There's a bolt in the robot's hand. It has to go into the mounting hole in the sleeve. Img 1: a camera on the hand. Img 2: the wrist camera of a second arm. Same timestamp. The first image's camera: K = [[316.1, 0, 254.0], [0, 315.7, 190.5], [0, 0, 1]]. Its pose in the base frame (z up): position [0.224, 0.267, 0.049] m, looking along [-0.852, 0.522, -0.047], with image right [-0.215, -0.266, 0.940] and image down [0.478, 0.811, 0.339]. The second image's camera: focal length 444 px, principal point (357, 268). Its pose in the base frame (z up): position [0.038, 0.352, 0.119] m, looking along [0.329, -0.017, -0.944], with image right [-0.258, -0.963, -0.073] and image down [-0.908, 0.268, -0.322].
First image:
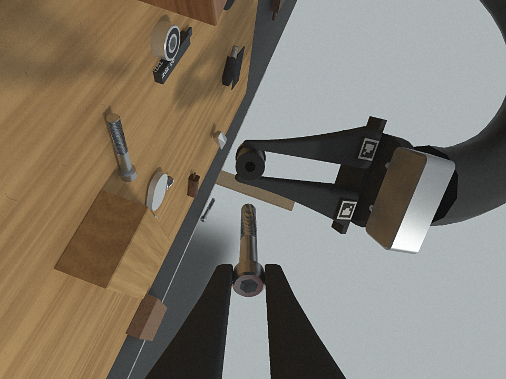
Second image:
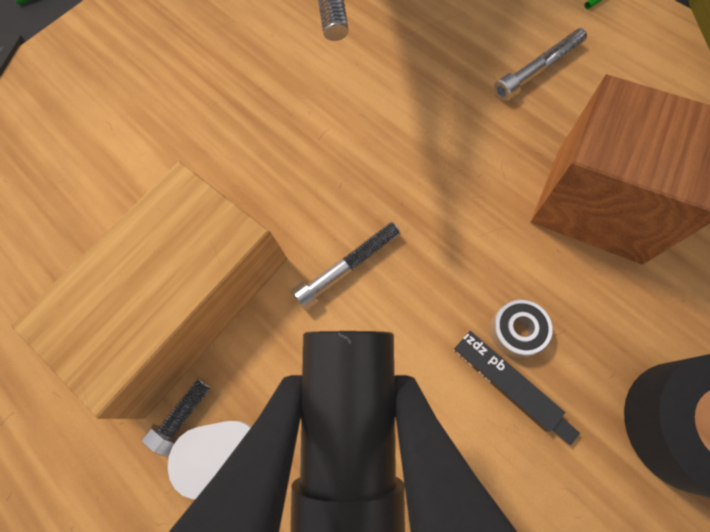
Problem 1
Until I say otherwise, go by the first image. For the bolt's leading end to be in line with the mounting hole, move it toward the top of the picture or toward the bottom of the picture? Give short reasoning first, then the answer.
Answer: Tip at (248, 209), mounting hole at (250, 166)
Gap along the axis ≈ 66.3 mm
Pushed straight in, it lands at (250, 171)
Its miss has a component of 5.0 px toward the bottom of the picture
Scale that way ≈ 1.62 px/mm
Offset = 5.0 / 1.62 = 3.1 mm
=> up
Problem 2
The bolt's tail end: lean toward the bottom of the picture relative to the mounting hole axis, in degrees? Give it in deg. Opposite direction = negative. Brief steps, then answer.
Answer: Tip at (248, 209)
30 mm back along its center line: (248, 255)
If it were straight, that would be at (247, 242)
The difference has a component of 13.1 px toward the bottom of the picture
At about 2.86 px/mm, that's 13.1 / 2.86 = 4.6 mm
Its tail end leans asin(4.6 / 30) = 9° that way, so its tip points toward the top of the picture
=> 9
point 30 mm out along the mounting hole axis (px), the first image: (249, 179)
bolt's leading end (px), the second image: (336, 33)
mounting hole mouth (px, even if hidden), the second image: (348, 332)
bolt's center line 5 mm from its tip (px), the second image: (333, 12)
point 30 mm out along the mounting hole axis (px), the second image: (349, 188)
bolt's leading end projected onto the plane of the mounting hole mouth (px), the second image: (333, 332)
